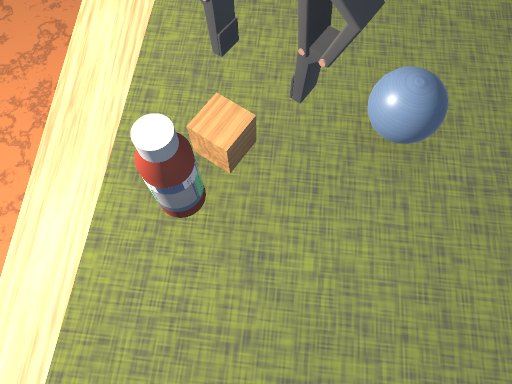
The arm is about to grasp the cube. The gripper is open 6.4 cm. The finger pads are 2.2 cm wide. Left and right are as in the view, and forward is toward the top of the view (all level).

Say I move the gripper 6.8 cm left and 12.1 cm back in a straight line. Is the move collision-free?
No.
